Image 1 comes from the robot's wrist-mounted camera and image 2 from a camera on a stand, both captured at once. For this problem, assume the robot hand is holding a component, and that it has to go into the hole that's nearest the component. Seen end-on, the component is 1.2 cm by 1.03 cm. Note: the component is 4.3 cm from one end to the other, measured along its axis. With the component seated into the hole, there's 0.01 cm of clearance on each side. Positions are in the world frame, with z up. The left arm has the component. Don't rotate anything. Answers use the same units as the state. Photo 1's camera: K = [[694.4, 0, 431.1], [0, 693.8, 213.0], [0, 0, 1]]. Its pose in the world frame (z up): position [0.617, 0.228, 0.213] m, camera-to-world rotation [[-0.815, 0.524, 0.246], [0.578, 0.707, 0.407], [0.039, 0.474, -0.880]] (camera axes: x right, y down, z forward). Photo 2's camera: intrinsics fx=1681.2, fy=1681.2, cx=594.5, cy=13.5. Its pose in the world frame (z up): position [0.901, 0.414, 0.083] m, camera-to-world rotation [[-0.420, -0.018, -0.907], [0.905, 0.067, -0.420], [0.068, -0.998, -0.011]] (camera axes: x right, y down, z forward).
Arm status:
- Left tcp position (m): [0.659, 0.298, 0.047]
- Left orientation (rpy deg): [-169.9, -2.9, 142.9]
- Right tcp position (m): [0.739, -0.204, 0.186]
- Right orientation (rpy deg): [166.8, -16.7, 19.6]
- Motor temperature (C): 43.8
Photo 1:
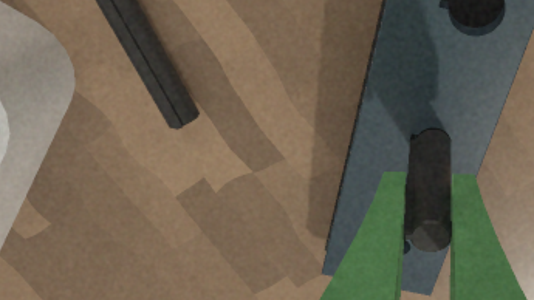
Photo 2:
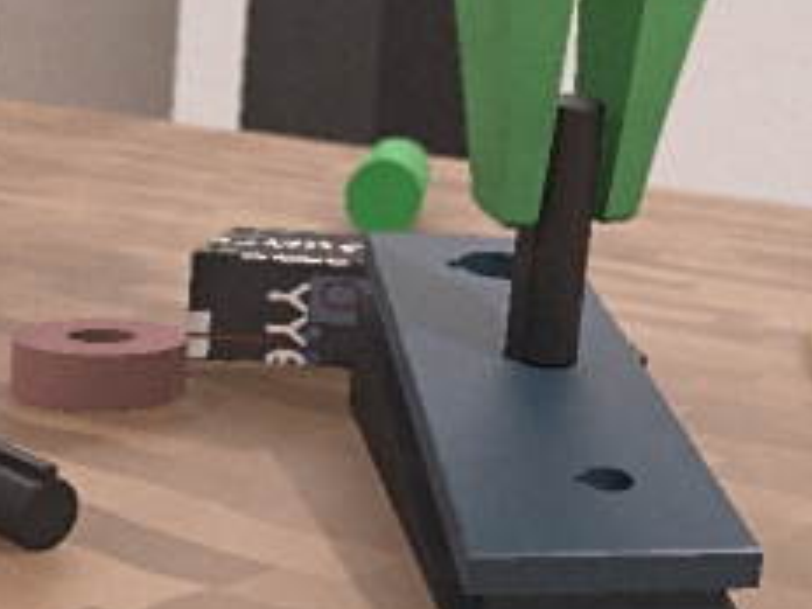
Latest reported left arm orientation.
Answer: [-169.9, -2.9, 142.9]

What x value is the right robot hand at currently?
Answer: 0.739

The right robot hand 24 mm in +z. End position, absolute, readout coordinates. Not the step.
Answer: [0.739, -0.204, 0.210]
